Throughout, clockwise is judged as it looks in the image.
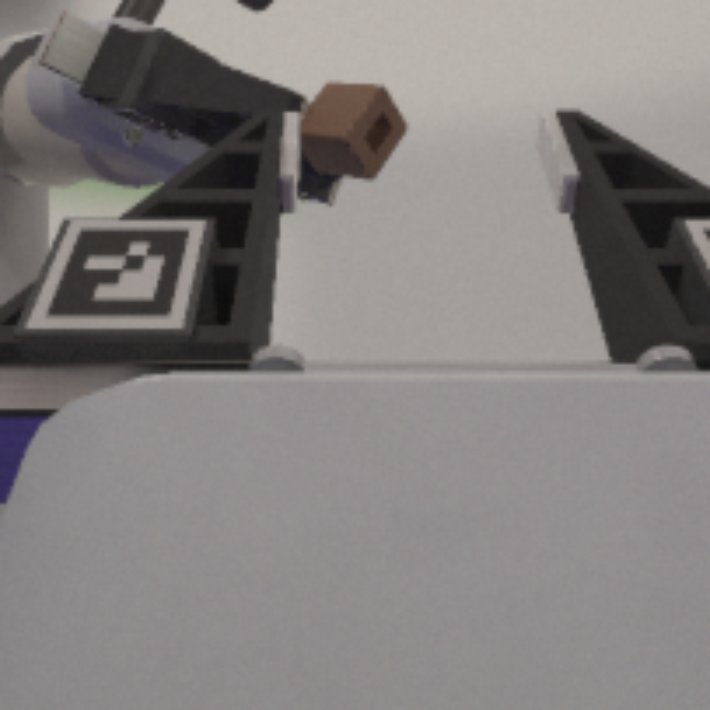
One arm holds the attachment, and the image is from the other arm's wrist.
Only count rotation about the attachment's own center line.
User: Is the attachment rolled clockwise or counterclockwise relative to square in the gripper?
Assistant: Clockwise
